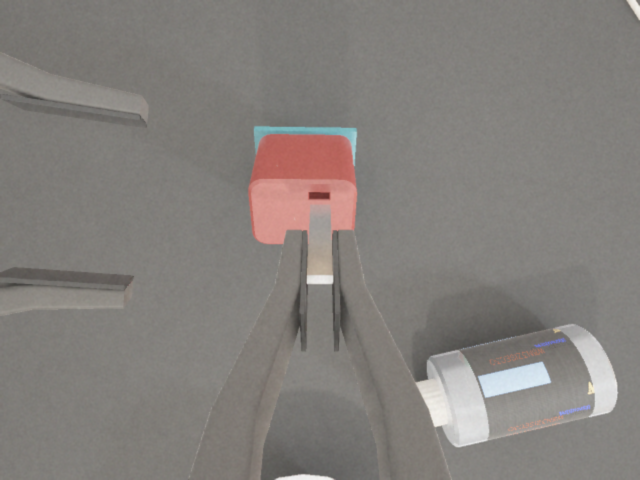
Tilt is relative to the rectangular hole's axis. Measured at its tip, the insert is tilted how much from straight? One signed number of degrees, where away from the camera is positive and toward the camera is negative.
+6°

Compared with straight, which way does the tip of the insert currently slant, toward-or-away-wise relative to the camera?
Away from the camera

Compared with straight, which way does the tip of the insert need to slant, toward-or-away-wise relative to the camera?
Toward the camera

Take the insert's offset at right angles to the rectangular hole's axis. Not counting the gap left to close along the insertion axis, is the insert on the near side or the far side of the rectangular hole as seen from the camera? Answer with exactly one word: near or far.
far

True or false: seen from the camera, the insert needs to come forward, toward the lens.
True

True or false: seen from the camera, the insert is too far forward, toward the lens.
False
